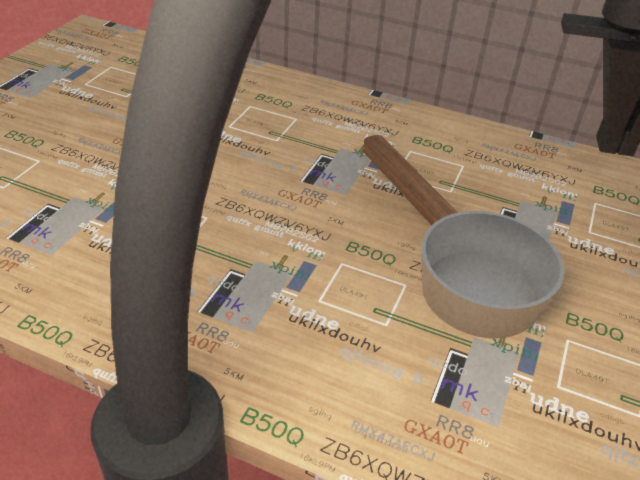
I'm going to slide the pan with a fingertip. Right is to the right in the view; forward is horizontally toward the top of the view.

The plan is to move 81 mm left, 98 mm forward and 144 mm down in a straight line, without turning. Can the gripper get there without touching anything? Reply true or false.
true
